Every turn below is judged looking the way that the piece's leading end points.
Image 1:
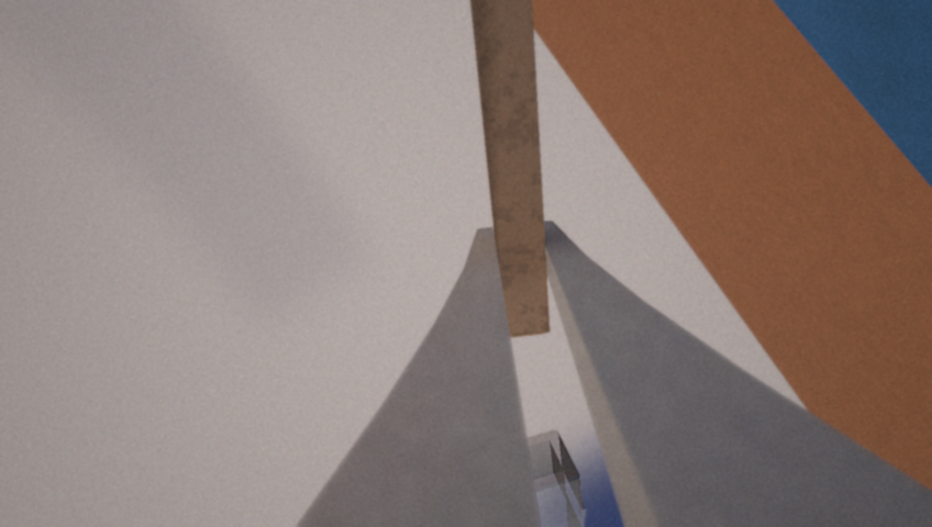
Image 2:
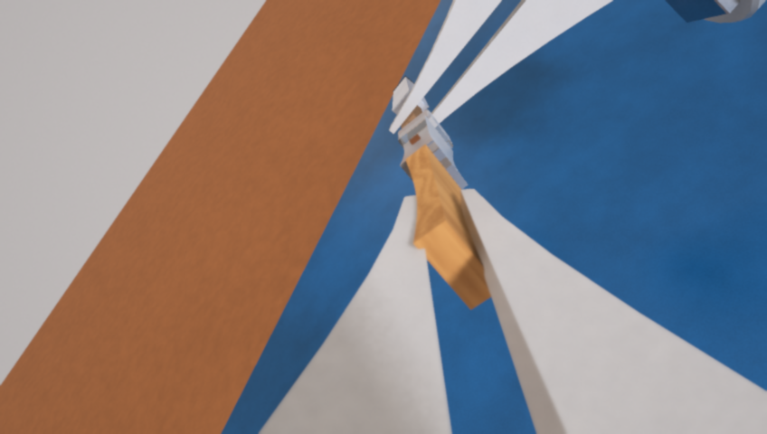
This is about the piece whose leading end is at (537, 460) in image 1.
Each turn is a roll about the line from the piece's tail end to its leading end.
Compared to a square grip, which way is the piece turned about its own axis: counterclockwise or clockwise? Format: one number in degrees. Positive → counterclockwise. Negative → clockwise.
31
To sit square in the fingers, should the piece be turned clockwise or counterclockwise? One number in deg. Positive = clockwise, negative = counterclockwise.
31
